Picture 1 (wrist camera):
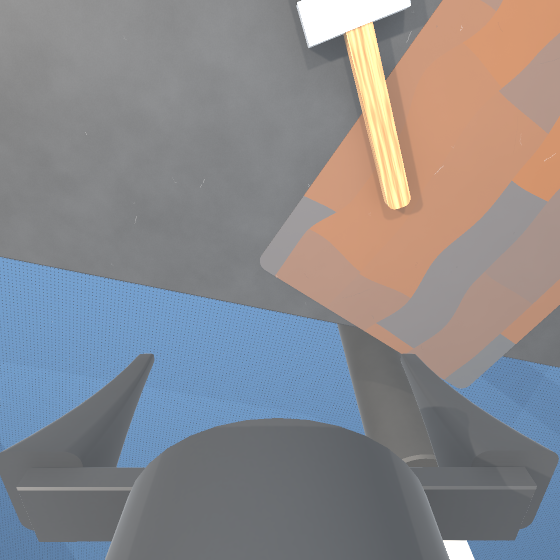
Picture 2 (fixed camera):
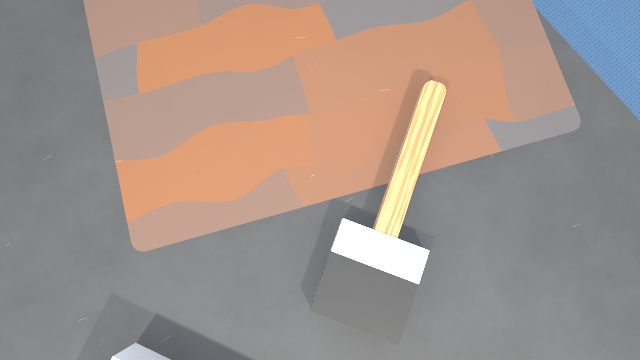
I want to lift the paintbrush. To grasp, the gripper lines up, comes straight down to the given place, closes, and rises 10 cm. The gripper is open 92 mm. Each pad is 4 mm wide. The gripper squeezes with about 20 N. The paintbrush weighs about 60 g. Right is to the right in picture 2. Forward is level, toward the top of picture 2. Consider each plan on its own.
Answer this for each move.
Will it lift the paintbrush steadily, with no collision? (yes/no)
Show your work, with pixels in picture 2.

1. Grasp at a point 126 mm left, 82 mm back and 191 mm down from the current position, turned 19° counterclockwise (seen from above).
Open fingertips: (324, 236) and (439, 281)
Their height above the table: 6 mm
Way in: clear.
The fingers overlap it by 7 mm from their tips.
Width at the pads: 68 mm
Once gripped, the pads press on it head-on.
Weight: about 60 g
Center of mass: (384, 234), 18 mm horizontally from the middle of where it's gripped
The pads can hold that.
Answer: yes

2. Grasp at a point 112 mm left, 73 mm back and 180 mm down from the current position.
Open fingertips: (354, 206) and (453, 289)
Their height above the table: 17 mm
Way in: clear.
Between the pads: nothing. They close 4 mm short of it.
Answer: no

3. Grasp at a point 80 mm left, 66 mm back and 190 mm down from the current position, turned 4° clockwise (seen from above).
Open fingertips: (397, 195) and (487, 281)
Their height above the table: 7 mm
Way in: a finger hits the paintbrush at (399, 194).
Answer: no

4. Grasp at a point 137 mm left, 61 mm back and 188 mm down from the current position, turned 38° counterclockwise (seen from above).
Open fingertips: (306, 228) and (427, 233)
Their height above the table: 10 mm
Way in: clear.
The fingers overlap it by 3 mm from their tips.
Width at the pads: 45 mm
Once gripped, the pads press on it about 15° from head-on.
Weight: about 60 g
Center of mass: (384, 234), 11 mm horizontally from the middle of where it's gripped
The pads can hold that.
Answer: yes

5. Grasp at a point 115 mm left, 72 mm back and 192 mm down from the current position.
Open fingertips: (349, 206) and (443, 285)
Their height above the table: 5 mm
Way in: clear.
The fingers overlap it by 8 mm from their tips.
Width at the pads: 46 mm
Once gripped, the pads press on it about 20° from head-on.
Weight: about 60 g
Center of mass: (384, 234), 8 mm horizontally from the middle of where it's gripped
The pads can hold that.
Answer: yes

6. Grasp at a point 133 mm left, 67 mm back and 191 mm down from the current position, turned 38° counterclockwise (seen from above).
Open fingertips: (311, 235) and (432, 241)
Their height above the table: 7 mm
Way in: clear.
The fingers overlap it by 6 mm from their tips.
Width at the pads: 55 mm
Once gripped, the pads press on it about 20° from head-on.
Weight: about 60 g
Center of mass: (384, 234), 7 mm horizontally from the middle of where it's gripped
The pads can hold that.
Answer: yes

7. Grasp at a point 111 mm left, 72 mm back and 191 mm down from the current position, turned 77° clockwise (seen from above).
Open fingertips: (374, 301) and (426, 192)
Their height above the table: 7 mm
Way in: a finger hits the paintbrush at (372, 302).
Answer: no

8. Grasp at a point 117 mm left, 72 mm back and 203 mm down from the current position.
Open fingertips: (345, 208) and (436, 283)
Their height above the table: -6 mm
Way in: a finger hits the table at (347, 206).
Answer: no
